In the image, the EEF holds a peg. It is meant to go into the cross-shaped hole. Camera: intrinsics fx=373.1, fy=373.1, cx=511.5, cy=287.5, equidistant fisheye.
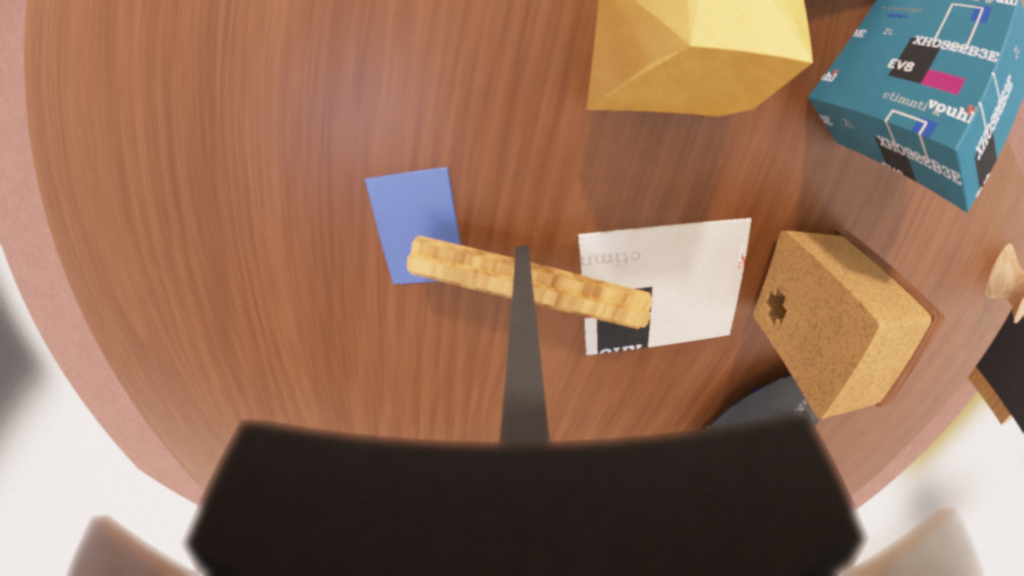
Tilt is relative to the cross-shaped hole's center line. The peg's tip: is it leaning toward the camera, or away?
away
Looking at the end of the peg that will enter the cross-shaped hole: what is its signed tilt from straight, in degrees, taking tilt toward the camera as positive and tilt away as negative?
-5.7°
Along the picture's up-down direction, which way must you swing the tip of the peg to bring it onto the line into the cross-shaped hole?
Upward
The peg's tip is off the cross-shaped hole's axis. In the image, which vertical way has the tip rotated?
Down
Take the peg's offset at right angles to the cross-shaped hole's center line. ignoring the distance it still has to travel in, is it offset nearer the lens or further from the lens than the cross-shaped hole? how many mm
nearer the lens, 4.0 mm
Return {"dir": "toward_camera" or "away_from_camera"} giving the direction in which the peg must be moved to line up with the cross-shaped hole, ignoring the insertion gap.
{"dir": "away_from_camera"}
